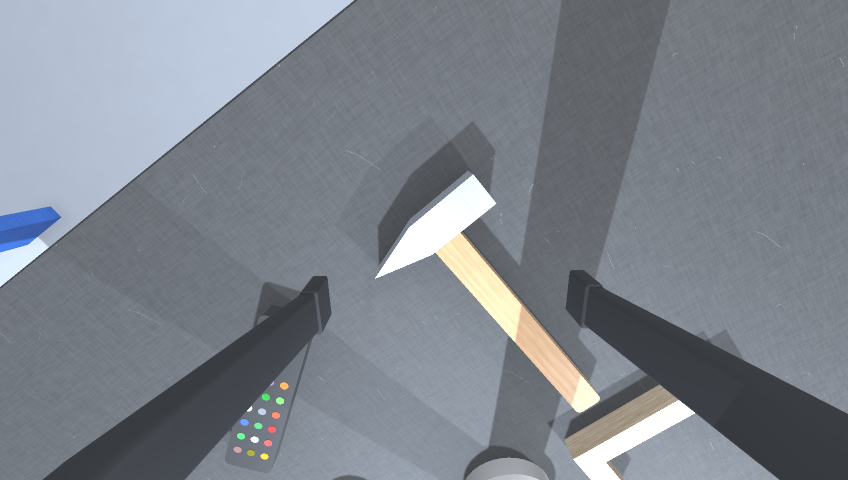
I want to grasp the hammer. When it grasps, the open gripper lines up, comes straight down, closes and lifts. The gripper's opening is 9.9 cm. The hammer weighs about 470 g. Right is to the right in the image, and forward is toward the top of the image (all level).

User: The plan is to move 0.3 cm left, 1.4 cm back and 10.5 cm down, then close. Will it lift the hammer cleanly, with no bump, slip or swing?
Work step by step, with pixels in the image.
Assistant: Open fingertips: [364, 249] and [501, 245]
Their height above the table: 2.2 cm
Way in: clear.
The fingers overlap it by 0.3 cm from their tips.
Width at the pads: 4.2 cm
Once gripped, the pads press on it about 10° from head-on.
Weight: about 470 g
Center of mass: [448, 234], 2.4 cm horizontally from the middle of where it's gripped
The pads can hold that.
Answer: Yes.
